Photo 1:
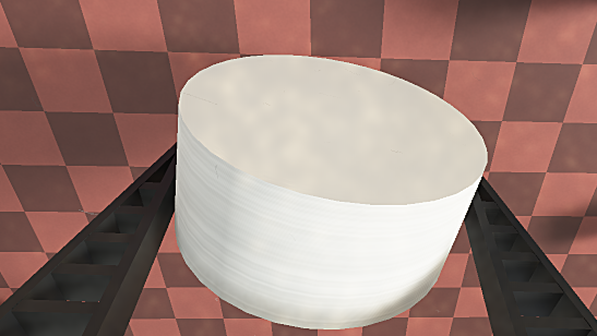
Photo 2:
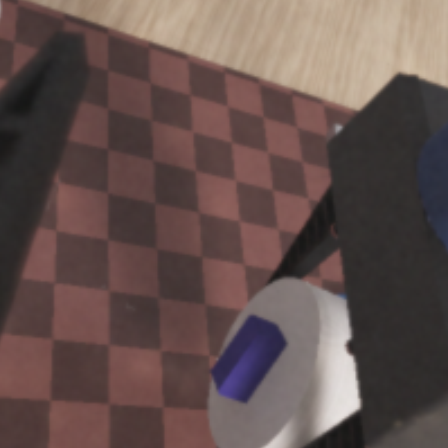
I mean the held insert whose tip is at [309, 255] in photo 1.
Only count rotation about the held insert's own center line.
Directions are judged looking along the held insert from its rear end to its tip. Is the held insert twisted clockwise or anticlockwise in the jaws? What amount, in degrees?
Clockwise, 31 deg

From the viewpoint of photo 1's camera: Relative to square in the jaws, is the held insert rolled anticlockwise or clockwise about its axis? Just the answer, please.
Clockwise

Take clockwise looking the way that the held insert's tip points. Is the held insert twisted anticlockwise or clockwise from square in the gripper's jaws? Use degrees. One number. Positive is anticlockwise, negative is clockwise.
-31

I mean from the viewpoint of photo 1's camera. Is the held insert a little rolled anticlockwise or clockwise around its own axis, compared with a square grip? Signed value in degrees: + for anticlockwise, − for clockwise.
-31
